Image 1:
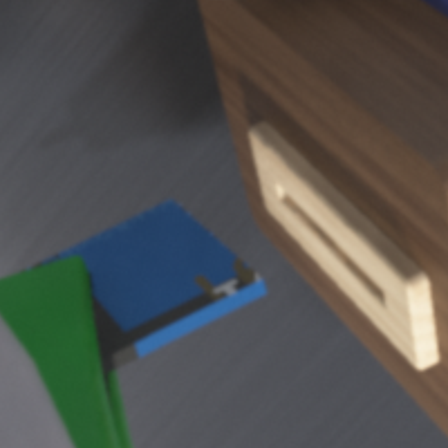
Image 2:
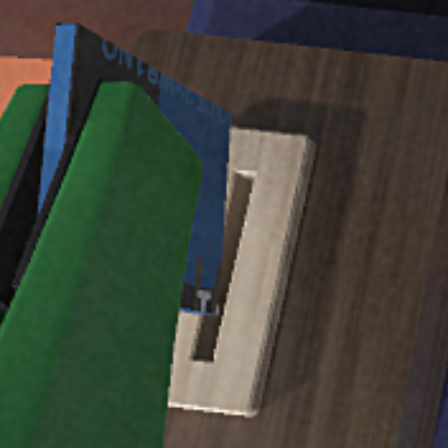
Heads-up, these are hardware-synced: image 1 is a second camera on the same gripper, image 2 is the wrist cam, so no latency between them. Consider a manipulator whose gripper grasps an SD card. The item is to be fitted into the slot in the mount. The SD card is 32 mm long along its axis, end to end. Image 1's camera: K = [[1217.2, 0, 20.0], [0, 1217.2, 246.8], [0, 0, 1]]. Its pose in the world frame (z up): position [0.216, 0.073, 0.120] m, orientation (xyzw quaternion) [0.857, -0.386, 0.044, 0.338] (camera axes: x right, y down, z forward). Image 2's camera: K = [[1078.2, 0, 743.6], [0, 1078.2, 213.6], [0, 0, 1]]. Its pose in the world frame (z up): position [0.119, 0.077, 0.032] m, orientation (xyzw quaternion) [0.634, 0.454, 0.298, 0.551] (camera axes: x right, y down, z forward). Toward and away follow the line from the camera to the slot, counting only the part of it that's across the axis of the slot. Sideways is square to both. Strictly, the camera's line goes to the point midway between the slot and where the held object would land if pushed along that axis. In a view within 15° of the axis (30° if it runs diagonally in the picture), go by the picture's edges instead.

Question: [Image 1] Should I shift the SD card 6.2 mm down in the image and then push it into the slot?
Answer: Not yet. Swing the SD card's rear end 4° away from the camera, pivoting on its leading end. Twist it 8° clockwise, as seen from its rear end. Then make that move, and push it straight in.
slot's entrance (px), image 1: (328, 242)
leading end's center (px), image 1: (216, 242)
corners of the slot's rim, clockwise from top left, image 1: (277, 184), (382, 292), (384, 306), (280, 199)
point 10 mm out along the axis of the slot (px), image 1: (257, 278)
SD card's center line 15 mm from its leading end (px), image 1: (110, 295)
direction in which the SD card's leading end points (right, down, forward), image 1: [0.89, -0.43, 0.14]
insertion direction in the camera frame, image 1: [0.89, -0.44, 0.07]
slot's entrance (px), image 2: (223, 264)
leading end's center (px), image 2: (216, 213)
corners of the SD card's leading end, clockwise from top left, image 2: (214, 115), (232, 114), (219, 314), (200, 315)
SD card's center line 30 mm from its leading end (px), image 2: (67, 156)
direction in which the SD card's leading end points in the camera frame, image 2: [-0.03, 0.17, 0.98]
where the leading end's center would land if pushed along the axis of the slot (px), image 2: (263, 234)
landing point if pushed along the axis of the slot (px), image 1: (304, 198)
